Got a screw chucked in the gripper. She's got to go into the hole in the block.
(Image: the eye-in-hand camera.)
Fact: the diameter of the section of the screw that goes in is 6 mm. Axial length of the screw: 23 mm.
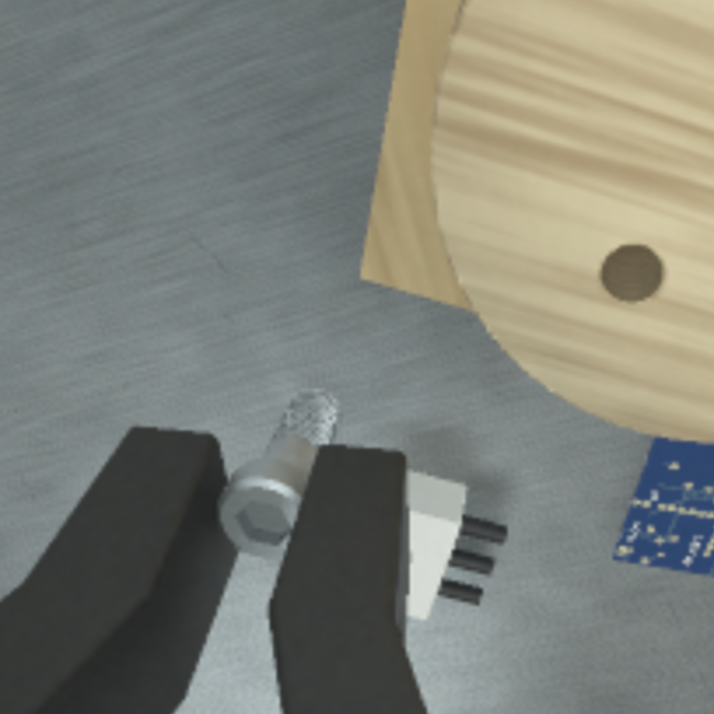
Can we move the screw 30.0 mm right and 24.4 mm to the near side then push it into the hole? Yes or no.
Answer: No. Tilt the screw's rear end 11.0 degrees to the far side, pivoting on its tip. Then make that move, and slide it straight in.

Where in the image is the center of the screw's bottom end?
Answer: (316,410)

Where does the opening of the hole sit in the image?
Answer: (632,276)

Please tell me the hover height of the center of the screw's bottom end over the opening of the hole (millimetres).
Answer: 0.7

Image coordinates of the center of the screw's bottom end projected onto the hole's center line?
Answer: (632,280)

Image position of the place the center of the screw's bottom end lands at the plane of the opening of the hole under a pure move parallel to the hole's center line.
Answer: (318,407)
